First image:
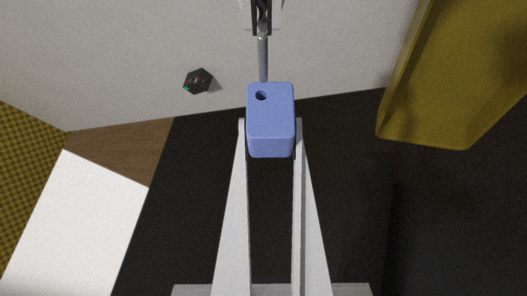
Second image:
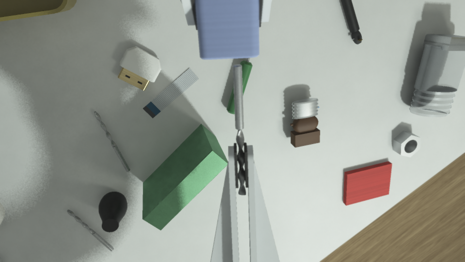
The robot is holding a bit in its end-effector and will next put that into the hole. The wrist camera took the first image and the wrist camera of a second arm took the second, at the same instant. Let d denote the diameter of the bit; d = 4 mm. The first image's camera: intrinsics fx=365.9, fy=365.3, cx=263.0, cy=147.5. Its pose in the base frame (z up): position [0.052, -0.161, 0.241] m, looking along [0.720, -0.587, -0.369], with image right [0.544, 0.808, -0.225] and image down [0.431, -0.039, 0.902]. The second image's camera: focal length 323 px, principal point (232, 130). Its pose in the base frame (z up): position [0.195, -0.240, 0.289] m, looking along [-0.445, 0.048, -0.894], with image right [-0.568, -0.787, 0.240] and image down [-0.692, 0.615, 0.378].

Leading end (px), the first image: (263, 79)
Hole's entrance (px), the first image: (261, 94)
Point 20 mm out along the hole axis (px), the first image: (260, 69)
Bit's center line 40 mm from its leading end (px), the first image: (261, 12)
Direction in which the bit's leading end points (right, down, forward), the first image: [0.01, 0.38, 0.93]
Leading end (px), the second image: (237, 65)
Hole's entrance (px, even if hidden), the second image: (239, 48)
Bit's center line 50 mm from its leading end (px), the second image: (241, 167)
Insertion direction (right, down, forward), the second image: [-0.04, -0.92, -0.39]
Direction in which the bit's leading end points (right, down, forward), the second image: [-0.04, -0.92, -0.39]
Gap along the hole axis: 7.2 mm
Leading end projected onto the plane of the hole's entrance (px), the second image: (236, 47)
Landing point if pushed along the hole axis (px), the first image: (263, 88)
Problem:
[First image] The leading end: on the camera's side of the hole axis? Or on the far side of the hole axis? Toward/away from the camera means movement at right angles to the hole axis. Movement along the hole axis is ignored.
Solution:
Far side
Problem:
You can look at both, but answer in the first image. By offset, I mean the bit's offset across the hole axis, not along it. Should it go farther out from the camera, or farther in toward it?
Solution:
Farther in toward the camera, 3.3 mm.
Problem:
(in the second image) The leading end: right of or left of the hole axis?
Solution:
Left
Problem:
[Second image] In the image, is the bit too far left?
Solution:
Yes
